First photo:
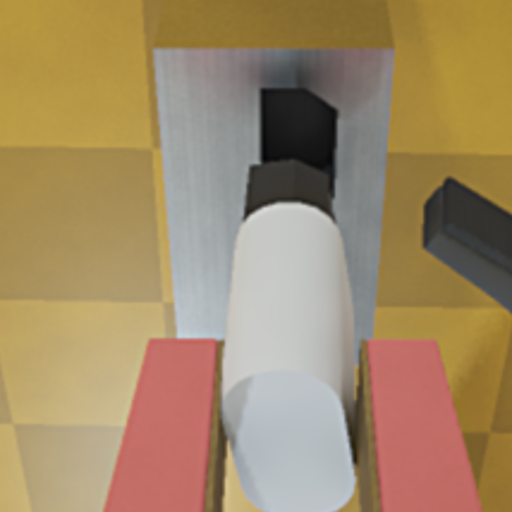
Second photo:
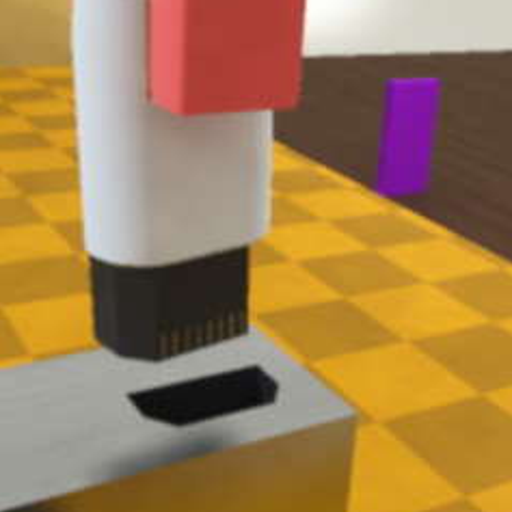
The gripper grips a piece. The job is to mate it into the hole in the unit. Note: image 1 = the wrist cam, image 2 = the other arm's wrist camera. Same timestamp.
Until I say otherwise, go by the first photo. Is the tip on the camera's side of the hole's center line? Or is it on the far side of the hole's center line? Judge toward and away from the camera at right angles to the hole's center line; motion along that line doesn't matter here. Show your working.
The first photo: tip at (298,221), hole at (298,155)
The second photo: tip at (181,335), hole at (210,396)
Let g be the gap along the axis, d the offset away from the first photo's camera, and s the offset to the right in the first photo
s ≈ 0.0 mm
In the first photo it looks 9.8 mm out along the axis: 0.51 g + 0.86 d = 9.8
In the second photo it looks 8.6 mm out along the axis: 0.86 g - 0.24 d - 0.45 s = 8.6
Solving: g = 11.3 mm, d = 4.7 mm
Final answer: Far side

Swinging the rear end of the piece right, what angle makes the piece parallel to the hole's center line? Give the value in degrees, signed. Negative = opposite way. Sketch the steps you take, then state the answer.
Tip at (298,221)
30 mm back along its center line: (293,355)
If it were straight, that would be at (299,353)
The difference has a component of 6.3 px left
At about 7.84 px/mm, that's 6.3 / 7.84 = 0.8 mm
Its rear end leans asin(0.8 / 30) = 2° that way, so its tip points right
Final answer: 2

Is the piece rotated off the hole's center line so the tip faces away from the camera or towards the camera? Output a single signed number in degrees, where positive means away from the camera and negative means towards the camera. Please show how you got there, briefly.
Tip at (298,221)
30 mm back along its center line: (293,355)
If it were straight, that would be at (299,353)
The difference has a component of 1.7 px away from the camera
At about 5.87 px/mm, that's 1.7 / 5.87 = 0.3 mm
Its rear end leans asin(0.3 / 30) = 1° that way, so its tip points towards the camera
Final answer: -1

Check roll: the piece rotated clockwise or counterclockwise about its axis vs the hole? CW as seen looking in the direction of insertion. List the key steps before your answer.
Across its tip, its midline runs from (262,226) to (335,217)
Matched to the hole, that would run from (261,221) to (335,222)
So it's rolled about 9° counterclockwise
Final answer: Counterclockwise
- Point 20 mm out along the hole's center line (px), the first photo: (299,228)
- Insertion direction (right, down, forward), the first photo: [0.01, -0.65, 0.76]
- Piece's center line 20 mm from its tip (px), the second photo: (179,198)
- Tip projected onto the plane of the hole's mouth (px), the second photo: (181,403)
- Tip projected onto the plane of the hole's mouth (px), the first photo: (298,181)
